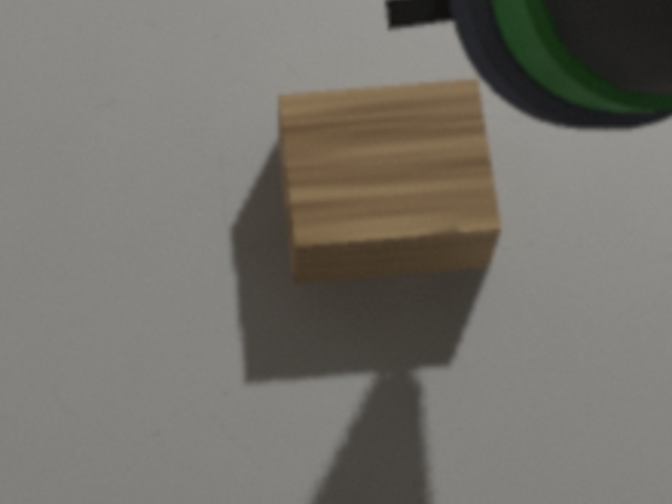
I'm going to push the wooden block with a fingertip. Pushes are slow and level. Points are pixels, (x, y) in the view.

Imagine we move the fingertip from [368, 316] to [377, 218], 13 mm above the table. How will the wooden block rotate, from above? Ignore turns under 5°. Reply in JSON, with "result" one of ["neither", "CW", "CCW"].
{"result": "neither"}

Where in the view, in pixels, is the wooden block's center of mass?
[385, 181]

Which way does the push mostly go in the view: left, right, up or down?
up
